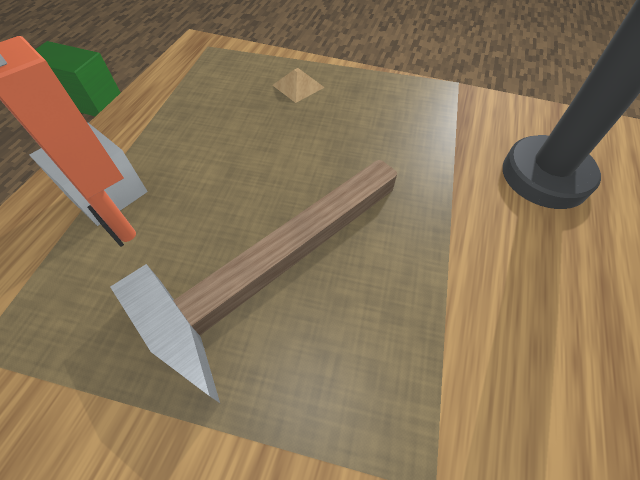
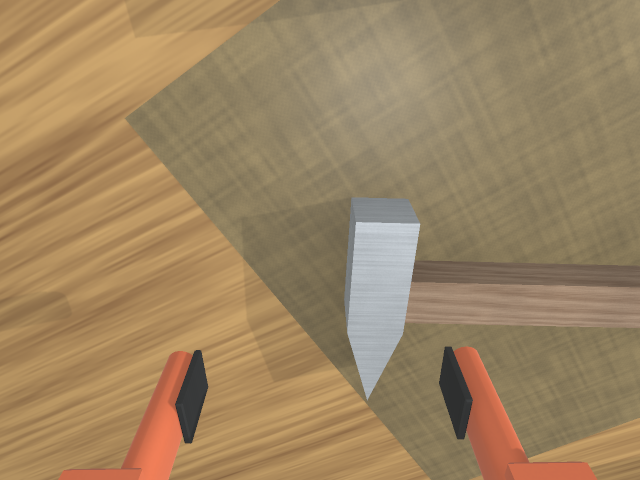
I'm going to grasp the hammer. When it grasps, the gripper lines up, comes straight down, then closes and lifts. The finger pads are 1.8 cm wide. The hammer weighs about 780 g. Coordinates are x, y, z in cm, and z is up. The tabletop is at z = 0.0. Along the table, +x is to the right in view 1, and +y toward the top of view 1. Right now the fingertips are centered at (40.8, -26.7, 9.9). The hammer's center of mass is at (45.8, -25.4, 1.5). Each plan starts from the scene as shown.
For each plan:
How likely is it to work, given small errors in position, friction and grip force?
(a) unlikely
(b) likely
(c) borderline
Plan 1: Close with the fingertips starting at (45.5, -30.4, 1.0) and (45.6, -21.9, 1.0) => c
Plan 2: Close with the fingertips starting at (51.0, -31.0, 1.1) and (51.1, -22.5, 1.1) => a
